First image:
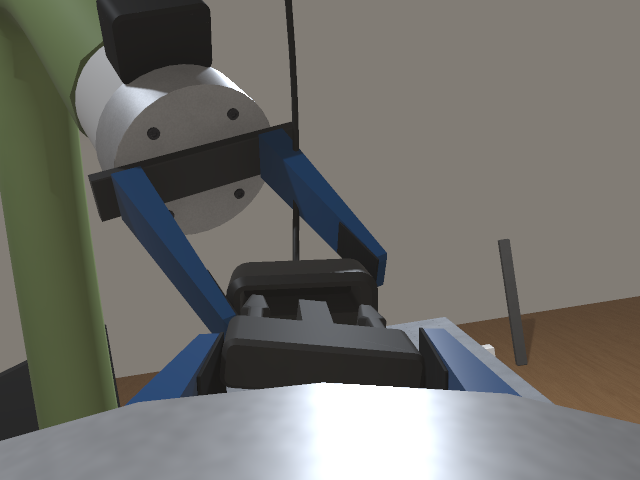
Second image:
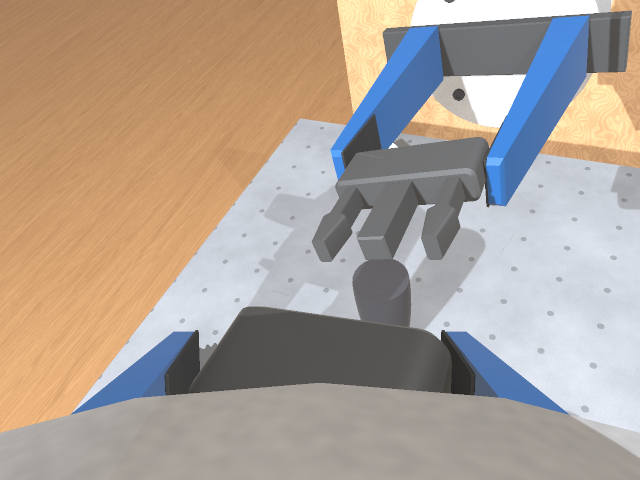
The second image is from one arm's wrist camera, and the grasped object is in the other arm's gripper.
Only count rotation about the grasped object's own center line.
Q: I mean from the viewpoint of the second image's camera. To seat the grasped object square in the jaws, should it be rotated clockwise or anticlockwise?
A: clockwise
